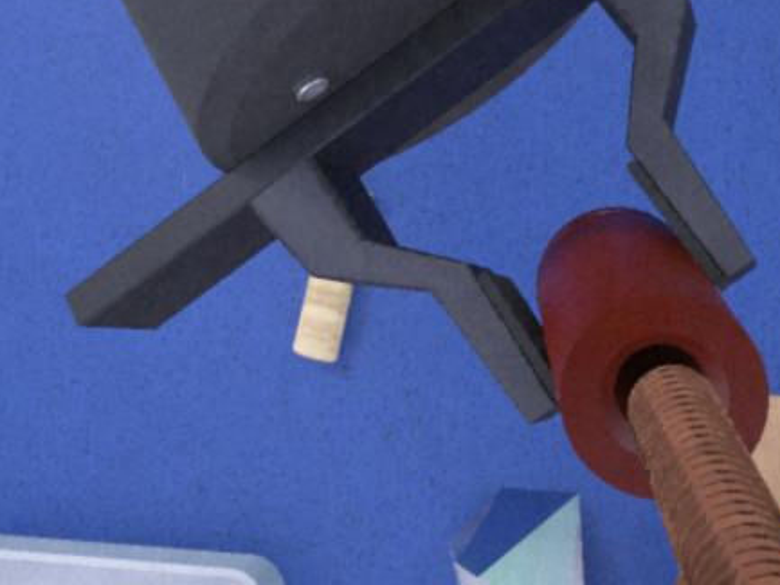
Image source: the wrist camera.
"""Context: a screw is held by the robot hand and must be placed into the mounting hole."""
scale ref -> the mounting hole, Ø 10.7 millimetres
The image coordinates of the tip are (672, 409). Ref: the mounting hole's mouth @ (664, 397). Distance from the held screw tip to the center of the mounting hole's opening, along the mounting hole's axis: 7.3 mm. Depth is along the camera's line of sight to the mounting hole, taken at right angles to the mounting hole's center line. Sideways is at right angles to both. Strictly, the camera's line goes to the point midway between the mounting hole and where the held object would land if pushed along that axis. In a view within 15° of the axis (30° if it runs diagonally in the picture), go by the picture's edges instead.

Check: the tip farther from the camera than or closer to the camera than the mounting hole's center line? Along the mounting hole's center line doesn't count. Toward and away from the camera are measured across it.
Closer
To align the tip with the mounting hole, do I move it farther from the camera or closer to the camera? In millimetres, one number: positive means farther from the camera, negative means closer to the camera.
2.1
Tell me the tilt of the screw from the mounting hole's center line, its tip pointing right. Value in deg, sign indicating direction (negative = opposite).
0
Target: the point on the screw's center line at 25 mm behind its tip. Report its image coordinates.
(734, 548)
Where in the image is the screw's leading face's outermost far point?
(690, 449)
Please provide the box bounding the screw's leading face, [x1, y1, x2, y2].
[627, 364, 717, 453]
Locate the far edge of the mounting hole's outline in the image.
(683, 440)
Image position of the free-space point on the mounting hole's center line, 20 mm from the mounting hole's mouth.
(705, 492)
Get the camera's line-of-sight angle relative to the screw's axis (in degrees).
27°
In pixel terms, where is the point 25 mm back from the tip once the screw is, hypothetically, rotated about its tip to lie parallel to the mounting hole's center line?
(733, 548)
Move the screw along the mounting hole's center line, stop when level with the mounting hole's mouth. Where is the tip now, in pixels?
(659, 379)
